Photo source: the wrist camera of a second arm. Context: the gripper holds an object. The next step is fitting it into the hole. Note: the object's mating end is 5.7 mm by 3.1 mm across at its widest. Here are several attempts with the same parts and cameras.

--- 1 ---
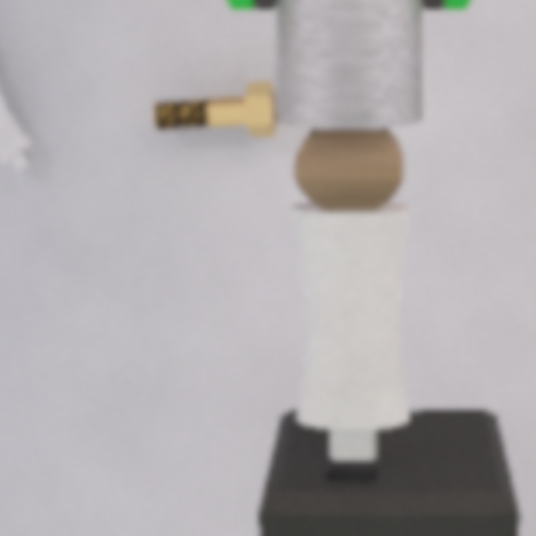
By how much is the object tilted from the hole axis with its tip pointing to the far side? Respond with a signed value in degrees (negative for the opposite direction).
0
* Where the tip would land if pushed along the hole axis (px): [353, 475]

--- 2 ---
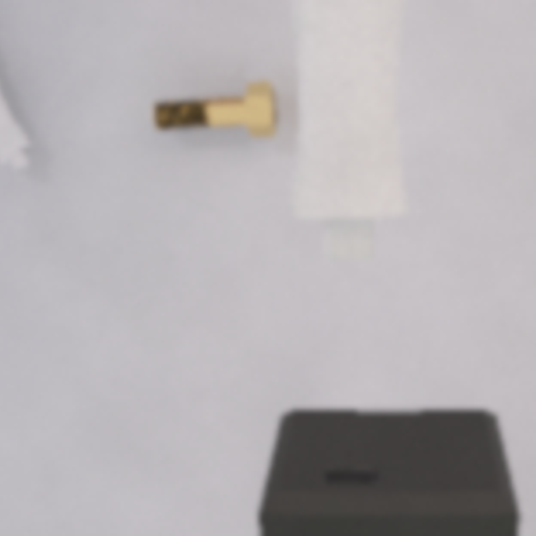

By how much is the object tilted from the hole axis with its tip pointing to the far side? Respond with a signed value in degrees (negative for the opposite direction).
-4

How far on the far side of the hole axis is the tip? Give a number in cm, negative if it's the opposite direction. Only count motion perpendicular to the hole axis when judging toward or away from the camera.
0.0
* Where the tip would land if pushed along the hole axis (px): [351, 476]

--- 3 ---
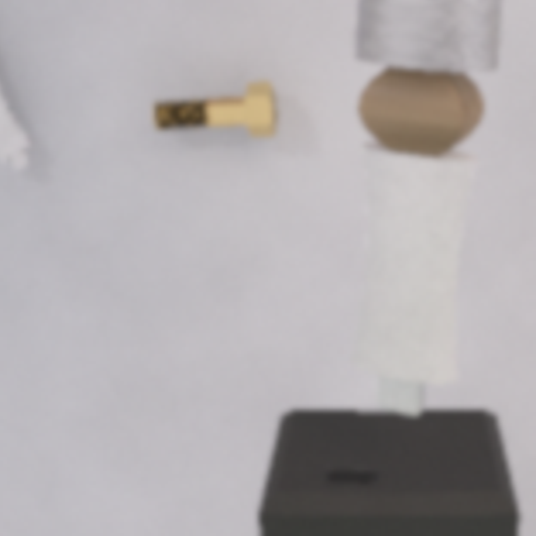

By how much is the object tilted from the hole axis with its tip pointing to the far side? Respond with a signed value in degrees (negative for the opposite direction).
1

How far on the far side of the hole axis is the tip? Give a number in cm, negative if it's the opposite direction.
0.0
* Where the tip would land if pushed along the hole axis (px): [399, 474]

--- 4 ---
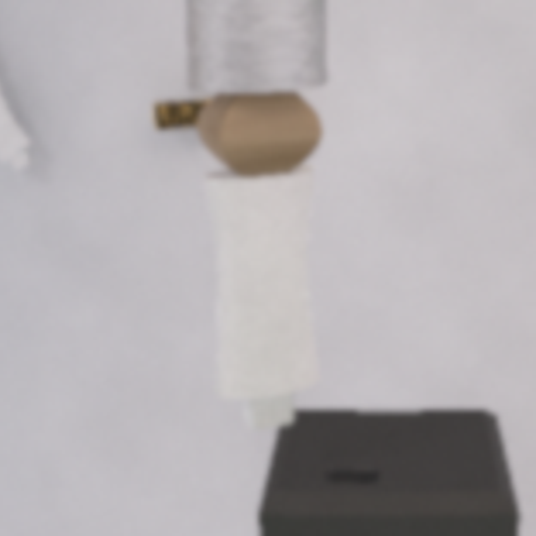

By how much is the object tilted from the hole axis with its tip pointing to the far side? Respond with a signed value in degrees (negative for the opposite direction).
0

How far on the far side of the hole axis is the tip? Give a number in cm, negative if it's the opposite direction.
0.2
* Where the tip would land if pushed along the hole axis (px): [271, 469]

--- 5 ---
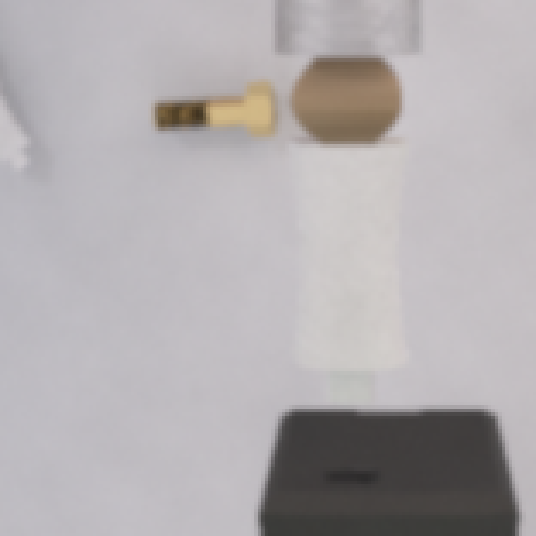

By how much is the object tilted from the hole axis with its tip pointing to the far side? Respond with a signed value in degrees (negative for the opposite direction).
0

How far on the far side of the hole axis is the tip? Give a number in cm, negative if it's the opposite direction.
0.0
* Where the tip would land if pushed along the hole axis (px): [351, 475]

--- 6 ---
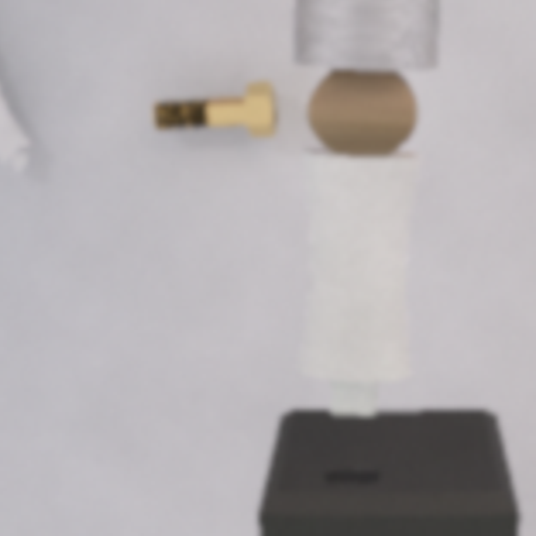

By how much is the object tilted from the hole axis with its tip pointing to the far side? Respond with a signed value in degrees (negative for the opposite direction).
-1

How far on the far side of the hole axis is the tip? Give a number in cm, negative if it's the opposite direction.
0.0
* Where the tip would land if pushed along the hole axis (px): [354, 474]

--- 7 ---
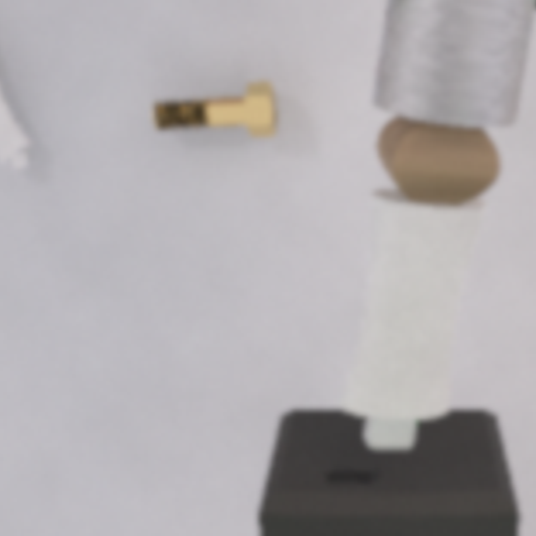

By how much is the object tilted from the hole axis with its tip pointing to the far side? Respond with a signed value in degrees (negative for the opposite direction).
3

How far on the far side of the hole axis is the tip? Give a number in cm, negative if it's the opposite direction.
0.0
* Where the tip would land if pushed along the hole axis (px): [388, 474]

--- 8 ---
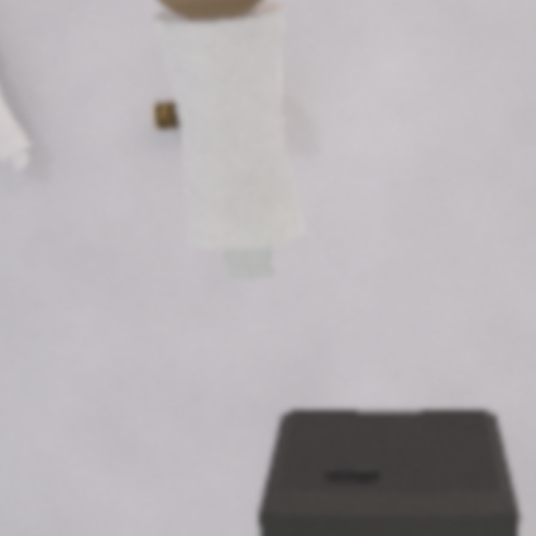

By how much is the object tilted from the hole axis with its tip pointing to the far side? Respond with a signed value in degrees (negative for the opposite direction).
16
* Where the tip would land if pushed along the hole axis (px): [259, 475]
